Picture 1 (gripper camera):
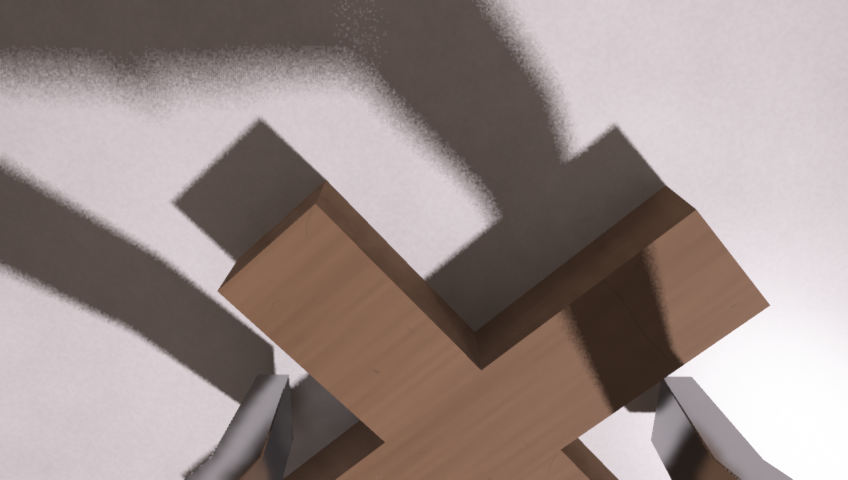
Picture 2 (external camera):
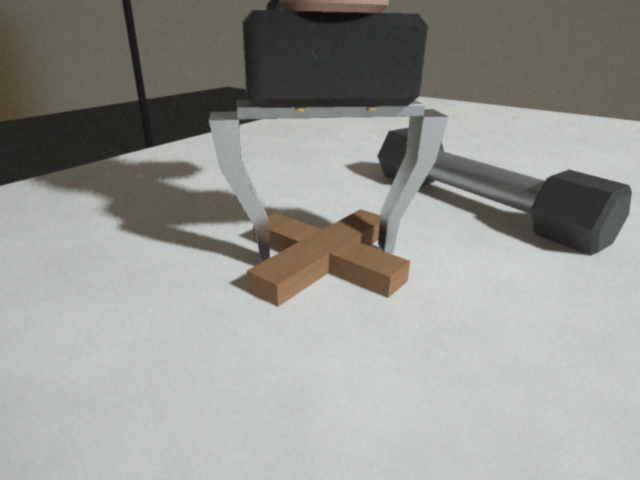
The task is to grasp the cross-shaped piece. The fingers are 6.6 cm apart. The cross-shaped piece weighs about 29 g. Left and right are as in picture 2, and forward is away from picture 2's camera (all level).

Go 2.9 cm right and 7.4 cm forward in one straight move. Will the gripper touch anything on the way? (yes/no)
yes
